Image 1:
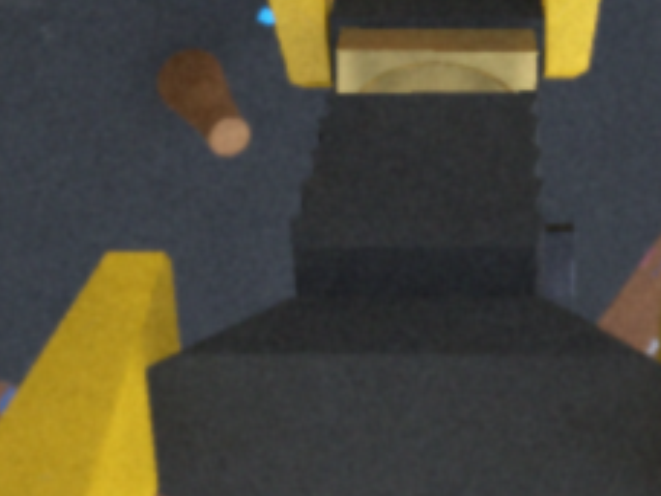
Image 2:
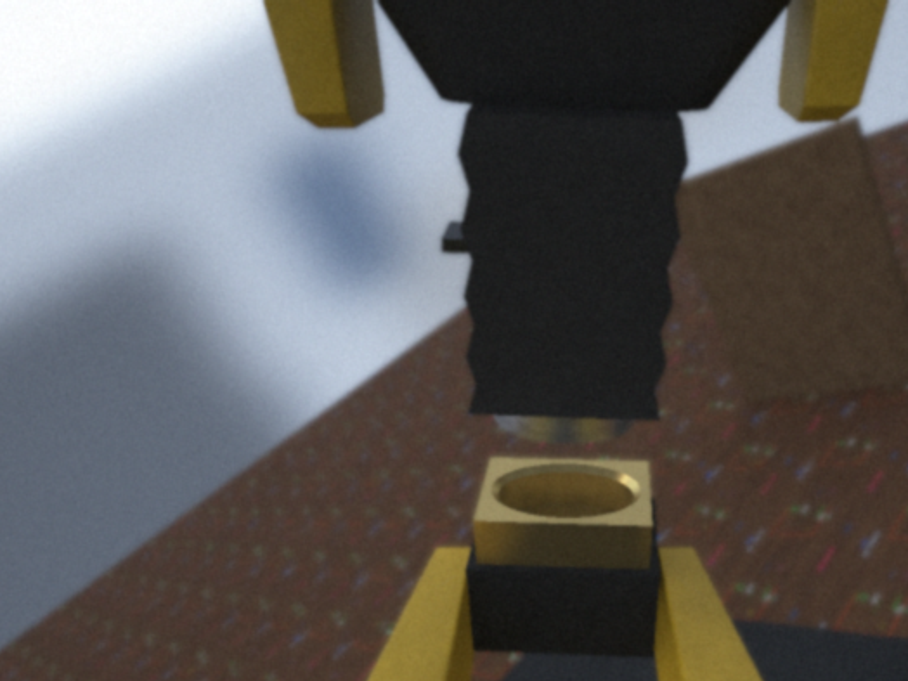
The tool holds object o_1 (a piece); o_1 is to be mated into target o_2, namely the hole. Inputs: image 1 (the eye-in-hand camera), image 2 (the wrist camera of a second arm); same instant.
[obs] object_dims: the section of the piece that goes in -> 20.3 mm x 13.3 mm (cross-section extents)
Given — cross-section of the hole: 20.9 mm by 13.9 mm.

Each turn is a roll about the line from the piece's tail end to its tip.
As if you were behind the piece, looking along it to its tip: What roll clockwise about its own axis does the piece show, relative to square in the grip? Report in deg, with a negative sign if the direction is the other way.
-2

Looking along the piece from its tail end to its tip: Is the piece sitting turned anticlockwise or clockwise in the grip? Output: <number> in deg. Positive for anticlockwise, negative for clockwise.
+2
